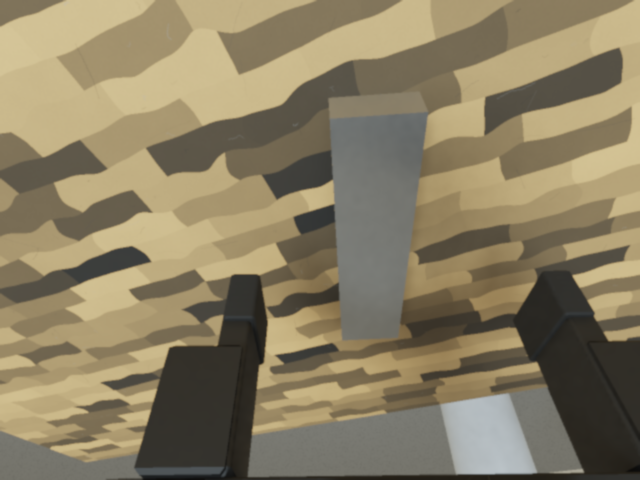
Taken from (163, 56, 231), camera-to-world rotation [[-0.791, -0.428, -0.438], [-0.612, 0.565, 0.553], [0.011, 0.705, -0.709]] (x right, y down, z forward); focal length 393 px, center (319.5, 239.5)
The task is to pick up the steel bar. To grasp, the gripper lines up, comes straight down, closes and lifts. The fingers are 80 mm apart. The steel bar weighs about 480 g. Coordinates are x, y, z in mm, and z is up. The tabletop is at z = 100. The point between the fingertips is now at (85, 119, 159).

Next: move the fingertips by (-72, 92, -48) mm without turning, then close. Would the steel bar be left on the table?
Yes.

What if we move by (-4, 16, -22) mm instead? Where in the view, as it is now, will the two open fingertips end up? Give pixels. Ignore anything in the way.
(255, 276) and (469, 274)

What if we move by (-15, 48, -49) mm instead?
(248, 275) and (414, 273)

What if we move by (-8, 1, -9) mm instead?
(287, 287) and (526, 284)

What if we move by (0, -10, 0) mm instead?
(283, 283) and (556, 280)

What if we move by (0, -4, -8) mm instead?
(274, 273) and (528, 271)

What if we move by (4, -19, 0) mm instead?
(288, 262) and (578, 259)

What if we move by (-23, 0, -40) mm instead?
(321, 238) and (518, 236)
